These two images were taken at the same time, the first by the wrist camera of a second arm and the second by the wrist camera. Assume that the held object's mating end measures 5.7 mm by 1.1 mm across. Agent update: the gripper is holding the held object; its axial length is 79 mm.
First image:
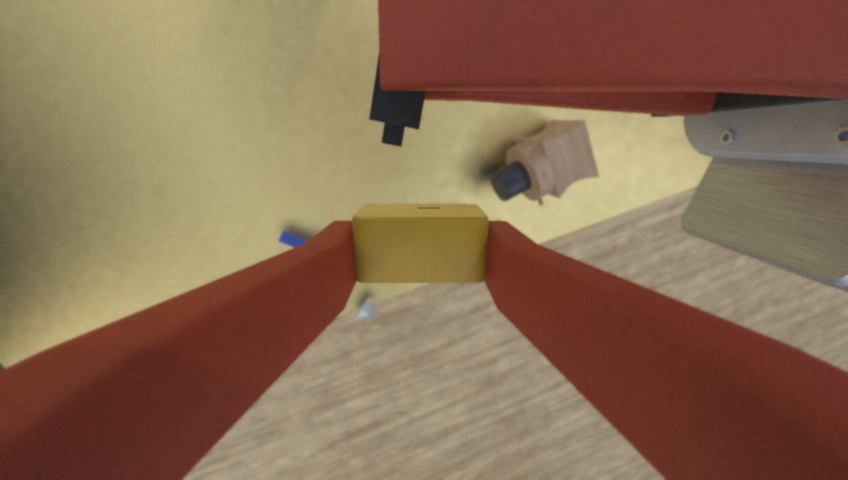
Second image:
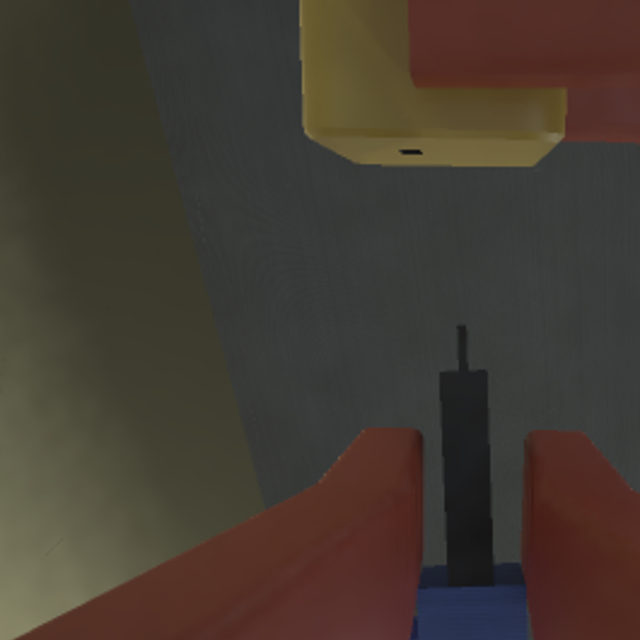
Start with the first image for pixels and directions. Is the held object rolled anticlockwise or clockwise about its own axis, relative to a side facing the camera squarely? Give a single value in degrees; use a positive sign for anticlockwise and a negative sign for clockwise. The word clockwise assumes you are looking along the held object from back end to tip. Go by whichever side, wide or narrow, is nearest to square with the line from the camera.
-4
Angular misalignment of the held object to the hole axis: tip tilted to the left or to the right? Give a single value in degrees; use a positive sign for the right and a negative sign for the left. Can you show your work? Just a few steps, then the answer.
Tip at (391, 144)
10 mm back along its center line: (397, 107)
If it were straight, that would be at (390, 107)
The difference has a component of 6.9 px to the right
At about 3.66 px/mm, that's 6.9 / 3.66 = 1.9 mm
Its back end leans asin(1.9 / 10) = 11° that way, so its tip points to the left
Answer: -11
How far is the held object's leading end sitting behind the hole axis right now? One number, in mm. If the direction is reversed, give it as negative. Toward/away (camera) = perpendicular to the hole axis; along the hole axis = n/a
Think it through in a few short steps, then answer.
The first image: tip at (391, 144), hole at (429, 207)
The second image: tip at (461, 326), hole at (410, 152)
Let g be the gap along the axis, d the offset away from the first image's camera, and s the offset to the right in the first image
s ≈ -11.0 mm
In the first image it looks 17.6 mm out along the axis: 0.98 g + 0.18 d + 0.01 s = 17.6
In the second image it looks 6.2 mm across the axis (right is positive): -1.0 d - 0.09 s = 6.2
Solving: g = 19.0 mm, d = -5.2 mm
Answer: -5.2
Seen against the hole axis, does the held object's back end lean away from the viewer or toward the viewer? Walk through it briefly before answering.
If it were straight, the held object would be seen about 89° from end-on
It's seen about 86° from end-on
Its back end leans 89 - 86 = 3° toward the viewer, so its tip points away from the viewer
Answer: toward
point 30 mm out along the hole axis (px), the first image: (430, 105)
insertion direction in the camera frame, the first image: [0.00, 0.96, 0.26]
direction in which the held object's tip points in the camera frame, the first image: [-0.19, 0.93, 0.31]
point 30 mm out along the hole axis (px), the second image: (411, 434)
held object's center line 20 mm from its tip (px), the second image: (468, 489)
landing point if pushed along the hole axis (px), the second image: (464, 160)
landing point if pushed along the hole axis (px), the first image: (392, 211)
